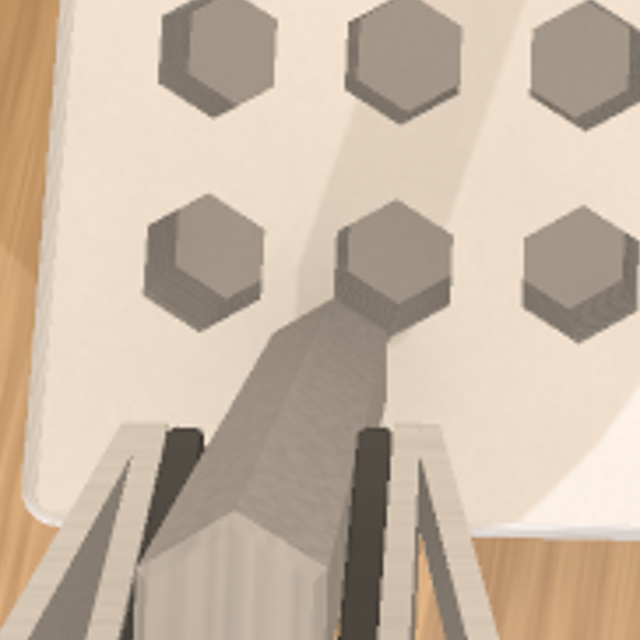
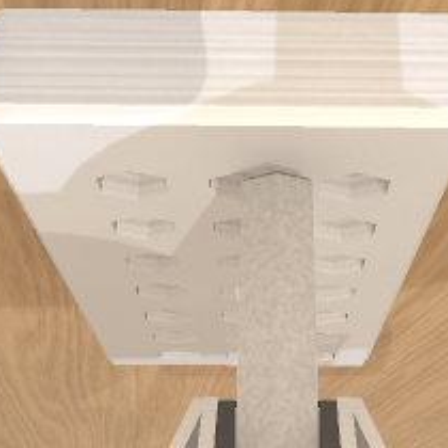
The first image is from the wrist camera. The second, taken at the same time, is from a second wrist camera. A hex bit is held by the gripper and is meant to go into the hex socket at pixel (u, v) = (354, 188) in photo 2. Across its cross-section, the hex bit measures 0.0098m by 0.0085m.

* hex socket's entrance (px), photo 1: (204, 262)
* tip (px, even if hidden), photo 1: (330, 365)
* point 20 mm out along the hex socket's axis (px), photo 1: (144, 324)
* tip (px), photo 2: (277, 184)
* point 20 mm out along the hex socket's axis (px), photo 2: (363, 352)
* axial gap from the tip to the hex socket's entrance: 2.3 mm
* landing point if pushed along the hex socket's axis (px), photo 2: (277, 166)
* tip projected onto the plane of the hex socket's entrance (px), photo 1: (333, 357)

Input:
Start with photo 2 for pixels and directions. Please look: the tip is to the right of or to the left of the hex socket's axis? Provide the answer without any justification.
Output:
left

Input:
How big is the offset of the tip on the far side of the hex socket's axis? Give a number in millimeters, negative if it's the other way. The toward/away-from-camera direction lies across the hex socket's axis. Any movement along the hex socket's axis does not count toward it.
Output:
-7.4

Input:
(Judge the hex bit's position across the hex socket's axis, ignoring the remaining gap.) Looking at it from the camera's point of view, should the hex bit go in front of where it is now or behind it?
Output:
behind
